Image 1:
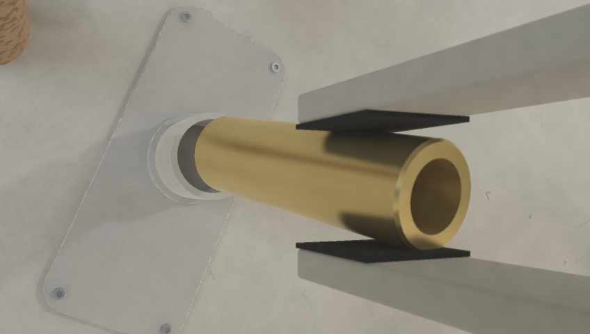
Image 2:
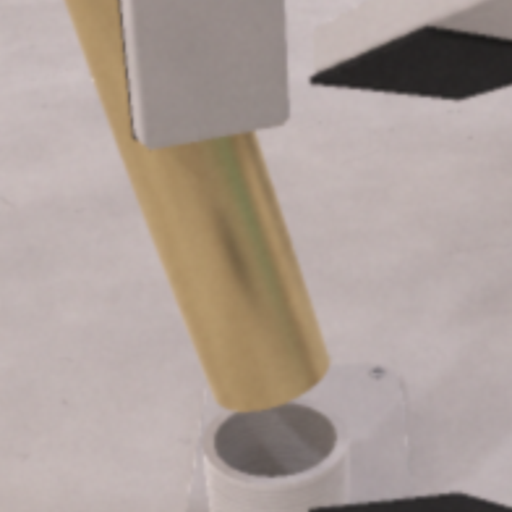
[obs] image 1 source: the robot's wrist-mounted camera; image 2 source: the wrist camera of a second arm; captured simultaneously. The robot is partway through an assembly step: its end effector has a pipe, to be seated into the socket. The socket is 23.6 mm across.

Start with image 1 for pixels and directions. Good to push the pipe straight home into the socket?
No. Tilt the pipe's tail end 10.5° toward the top of the picture and 10.6° toward the viewer, pivoting on its tip. Then guide it straight in.
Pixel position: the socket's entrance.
(213, 156)
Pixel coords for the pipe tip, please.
(228, 153)
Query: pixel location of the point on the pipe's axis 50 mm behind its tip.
(341, 177)
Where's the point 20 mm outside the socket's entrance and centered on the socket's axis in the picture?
(235, 152)
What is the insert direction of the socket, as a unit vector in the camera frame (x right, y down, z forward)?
[-0.43, 0.02, 0.90]
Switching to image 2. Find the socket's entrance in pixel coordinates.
(275, 437)
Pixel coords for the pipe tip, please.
(271, 375)
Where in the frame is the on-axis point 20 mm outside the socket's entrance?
(269, 349)
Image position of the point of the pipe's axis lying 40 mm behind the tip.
(199, 176)
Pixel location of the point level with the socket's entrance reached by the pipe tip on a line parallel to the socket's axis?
(275, 438)
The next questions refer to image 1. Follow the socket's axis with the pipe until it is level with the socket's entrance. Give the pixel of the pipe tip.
(213, 155)
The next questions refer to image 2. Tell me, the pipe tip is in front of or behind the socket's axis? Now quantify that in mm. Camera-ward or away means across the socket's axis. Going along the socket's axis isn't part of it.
0.0 mm
